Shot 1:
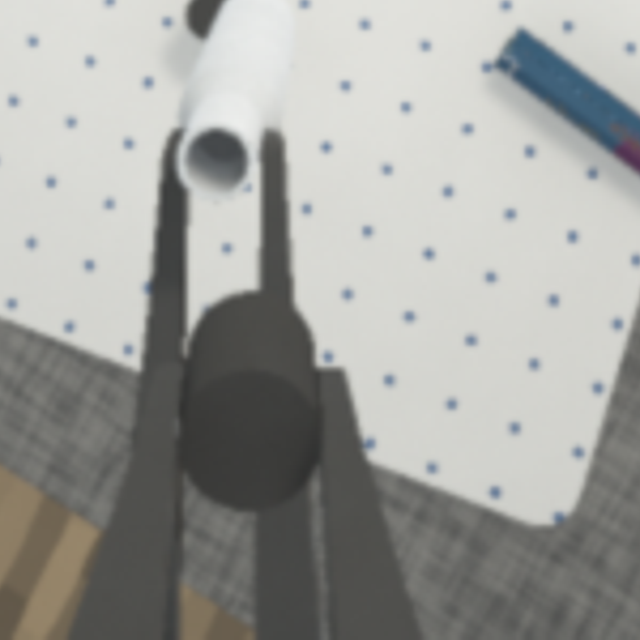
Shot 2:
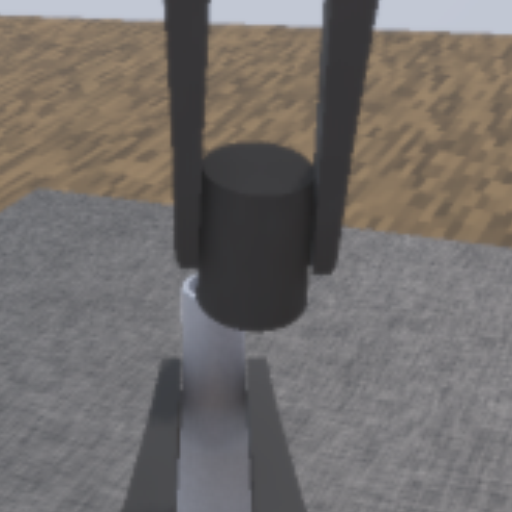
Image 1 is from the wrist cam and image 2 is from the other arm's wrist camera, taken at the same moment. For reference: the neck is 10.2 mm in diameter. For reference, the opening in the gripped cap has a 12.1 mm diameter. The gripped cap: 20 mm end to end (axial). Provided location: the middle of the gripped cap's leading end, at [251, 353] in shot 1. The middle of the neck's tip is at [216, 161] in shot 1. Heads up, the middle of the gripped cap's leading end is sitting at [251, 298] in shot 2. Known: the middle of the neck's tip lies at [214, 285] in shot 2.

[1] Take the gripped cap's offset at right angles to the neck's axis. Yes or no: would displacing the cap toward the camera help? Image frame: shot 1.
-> Yes
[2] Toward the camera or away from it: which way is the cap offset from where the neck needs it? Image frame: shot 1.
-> Away
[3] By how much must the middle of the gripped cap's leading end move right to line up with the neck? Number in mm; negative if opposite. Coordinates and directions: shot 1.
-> -9
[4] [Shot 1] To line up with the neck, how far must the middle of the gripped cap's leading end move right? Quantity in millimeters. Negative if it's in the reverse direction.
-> -9
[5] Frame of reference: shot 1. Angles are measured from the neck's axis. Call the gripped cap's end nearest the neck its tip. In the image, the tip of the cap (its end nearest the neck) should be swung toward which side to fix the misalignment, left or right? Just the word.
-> right
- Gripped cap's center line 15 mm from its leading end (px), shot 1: [250, 418]
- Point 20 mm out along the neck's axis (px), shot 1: [202, 207]
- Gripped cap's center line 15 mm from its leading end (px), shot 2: [256, 198]
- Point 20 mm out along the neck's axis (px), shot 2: [214, 161]
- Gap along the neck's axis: 8 mm
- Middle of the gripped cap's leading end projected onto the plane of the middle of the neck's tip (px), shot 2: [251, 356]
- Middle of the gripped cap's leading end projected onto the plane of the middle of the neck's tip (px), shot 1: [255, 328]
